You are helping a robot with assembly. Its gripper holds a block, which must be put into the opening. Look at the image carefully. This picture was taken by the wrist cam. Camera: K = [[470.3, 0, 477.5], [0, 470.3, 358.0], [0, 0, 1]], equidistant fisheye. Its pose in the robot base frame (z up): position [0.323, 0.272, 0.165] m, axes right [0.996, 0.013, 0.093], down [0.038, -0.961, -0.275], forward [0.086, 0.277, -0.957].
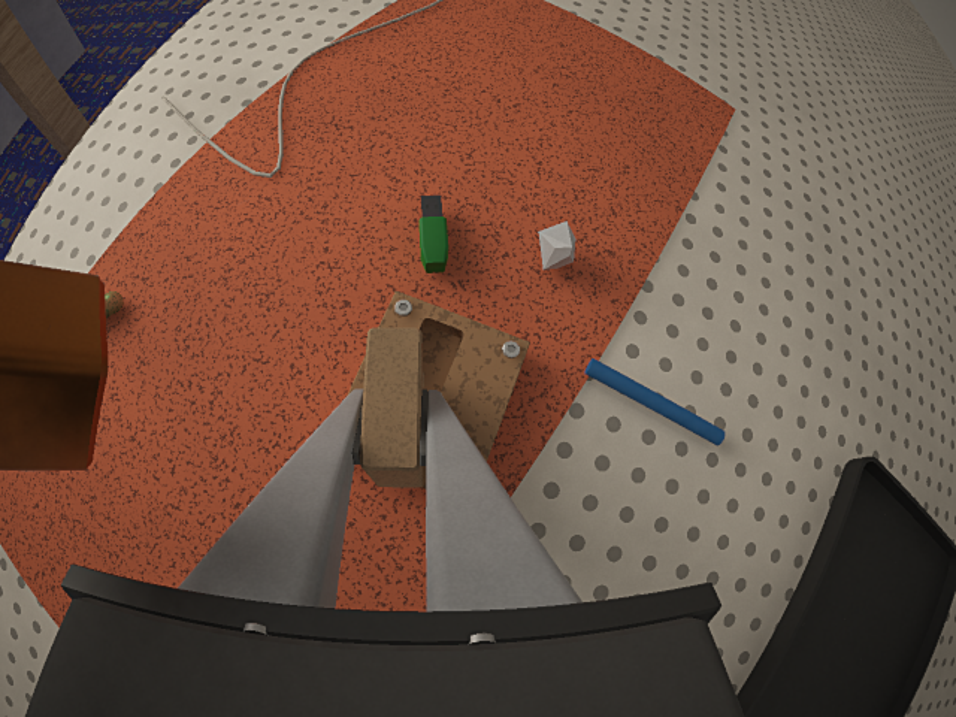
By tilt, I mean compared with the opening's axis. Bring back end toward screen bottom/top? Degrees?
Toward screen bottom, 7°

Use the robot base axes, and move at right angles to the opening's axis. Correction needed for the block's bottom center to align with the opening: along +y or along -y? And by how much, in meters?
0.0192 m +y

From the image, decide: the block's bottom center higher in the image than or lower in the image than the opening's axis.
lower

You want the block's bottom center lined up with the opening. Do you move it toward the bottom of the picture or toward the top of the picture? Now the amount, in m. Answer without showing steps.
0.0191 m up

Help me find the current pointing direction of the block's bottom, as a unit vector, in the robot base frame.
[0.00, -0.12, -0.99]

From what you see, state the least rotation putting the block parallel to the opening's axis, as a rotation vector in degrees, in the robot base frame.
[7, 0, 0]

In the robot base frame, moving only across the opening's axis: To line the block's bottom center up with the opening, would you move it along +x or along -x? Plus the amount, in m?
0.0068 m +x

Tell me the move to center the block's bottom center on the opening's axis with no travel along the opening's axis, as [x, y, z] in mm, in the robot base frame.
[6.8, 19.2, 0.0]

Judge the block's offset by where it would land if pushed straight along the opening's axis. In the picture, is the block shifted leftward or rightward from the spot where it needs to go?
It's shifted leftward.

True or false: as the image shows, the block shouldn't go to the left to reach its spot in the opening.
True

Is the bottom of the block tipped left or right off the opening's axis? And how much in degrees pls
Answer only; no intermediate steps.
0 degrees

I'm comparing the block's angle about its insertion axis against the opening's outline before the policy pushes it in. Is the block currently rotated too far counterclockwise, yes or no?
Yes.

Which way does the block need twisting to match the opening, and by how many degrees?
Clockwise, 22°

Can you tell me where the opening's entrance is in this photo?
[423, 374]

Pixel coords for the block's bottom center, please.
[399, 428]

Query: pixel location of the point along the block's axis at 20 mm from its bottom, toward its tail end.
[395, 411]

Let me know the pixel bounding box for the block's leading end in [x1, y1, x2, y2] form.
[378, 375, 421, 485]

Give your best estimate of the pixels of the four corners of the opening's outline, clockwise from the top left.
[424, 316], [465, 331], [423, 435], [380, 418]

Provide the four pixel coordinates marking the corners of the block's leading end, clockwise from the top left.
[382, 375], [421, 375], [419, 485], [378, 484]

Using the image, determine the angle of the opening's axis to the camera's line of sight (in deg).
14

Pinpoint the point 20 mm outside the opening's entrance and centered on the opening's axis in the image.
[422, 357]

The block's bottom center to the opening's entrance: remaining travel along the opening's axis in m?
Hard to tell from nearly end-on: about 0.0000 to 0.0120 m. A side view would settle it.

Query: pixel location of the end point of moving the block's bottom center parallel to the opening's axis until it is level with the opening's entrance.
[400, 430]
